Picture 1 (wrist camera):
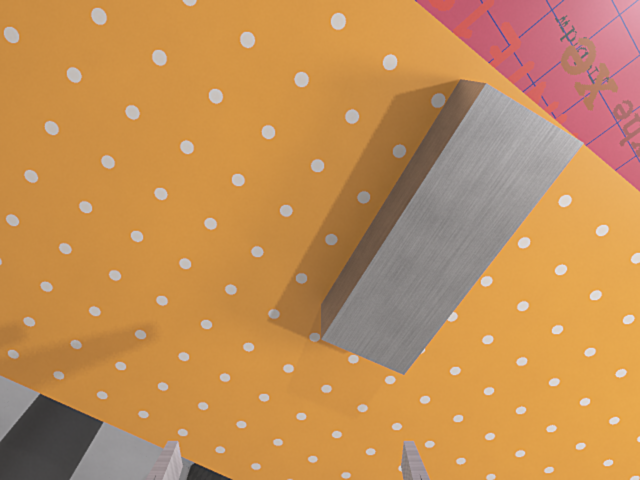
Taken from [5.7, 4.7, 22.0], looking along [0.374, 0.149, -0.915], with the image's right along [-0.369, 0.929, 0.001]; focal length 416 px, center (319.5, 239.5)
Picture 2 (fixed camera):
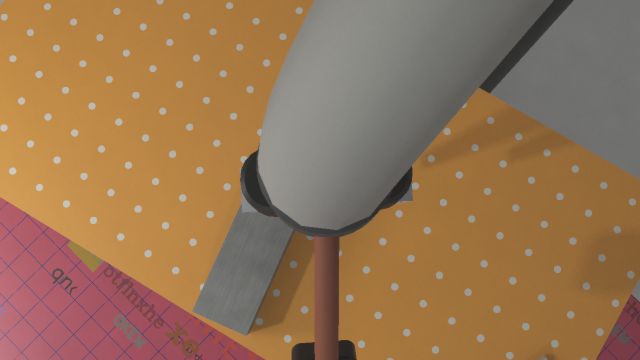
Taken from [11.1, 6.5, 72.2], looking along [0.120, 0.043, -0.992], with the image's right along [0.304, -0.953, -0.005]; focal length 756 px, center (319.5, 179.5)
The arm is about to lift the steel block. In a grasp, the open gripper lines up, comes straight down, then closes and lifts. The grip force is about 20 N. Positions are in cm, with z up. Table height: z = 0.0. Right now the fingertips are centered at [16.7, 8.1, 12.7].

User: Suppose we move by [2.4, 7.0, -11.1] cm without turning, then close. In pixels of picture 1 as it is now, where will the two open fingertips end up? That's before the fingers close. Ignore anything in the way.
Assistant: [339, 350] and [454, 350]

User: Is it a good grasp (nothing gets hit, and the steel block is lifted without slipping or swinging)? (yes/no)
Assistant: no
